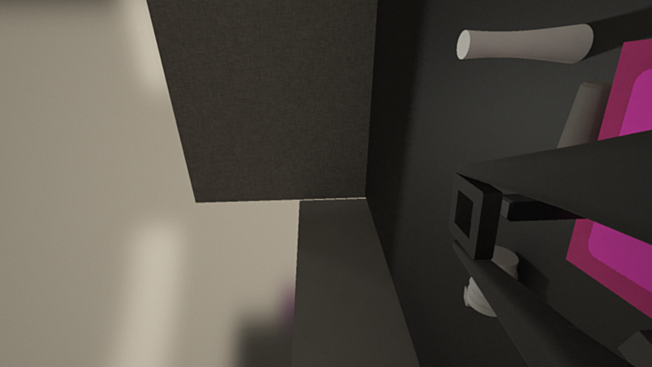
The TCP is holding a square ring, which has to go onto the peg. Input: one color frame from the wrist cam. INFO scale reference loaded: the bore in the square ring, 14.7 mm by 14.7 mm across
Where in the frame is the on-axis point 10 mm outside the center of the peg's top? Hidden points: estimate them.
(479,208)
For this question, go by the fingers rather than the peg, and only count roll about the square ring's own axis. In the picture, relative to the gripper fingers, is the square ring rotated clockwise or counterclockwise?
It's rotated clockwise.
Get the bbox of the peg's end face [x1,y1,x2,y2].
[496, 197, 509, 218]
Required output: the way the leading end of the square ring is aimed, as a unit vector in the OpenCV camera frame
[1.00, -0.01, -0.02]
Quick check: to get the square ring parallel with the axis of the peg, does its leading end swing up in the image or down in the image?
Up
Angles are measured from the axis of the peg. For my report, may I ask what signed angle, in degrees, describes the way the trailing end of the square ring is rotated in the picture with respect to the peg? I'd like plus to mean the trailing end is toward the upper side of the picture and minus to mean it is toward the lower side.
+2°
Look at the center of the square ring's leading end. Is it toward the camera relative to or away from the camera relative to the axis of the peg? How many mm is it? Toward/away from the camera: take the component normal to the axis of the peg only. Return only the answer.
4.9 mm toward
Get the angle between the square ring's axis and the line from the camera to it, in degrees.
65
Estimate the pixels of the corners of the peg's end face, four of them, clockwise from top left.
(499,197), (509,203), (506,218), (496,211)
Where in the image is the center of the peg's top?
(502,207)
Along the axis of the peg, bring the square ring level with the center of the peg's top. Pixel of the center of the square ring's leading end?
(511,212)
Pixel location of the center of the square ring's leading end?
(481,213)
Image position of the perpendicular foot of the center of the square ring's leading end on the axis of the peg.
(474,208)
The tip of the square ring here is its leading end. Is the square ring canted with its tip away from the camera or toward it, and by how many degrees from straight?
Tip toward the camera, 4°
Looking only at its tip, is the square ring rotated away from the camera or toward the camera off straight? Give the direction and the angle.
Toward the camera, 4°
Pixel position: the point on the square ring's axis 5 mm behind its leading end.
(468,213)
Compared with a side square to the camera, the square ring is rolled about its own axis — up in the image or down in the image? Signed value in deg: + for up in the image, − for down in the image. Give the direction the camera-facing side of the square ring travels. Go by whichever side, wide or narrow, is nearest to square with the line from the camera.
-23
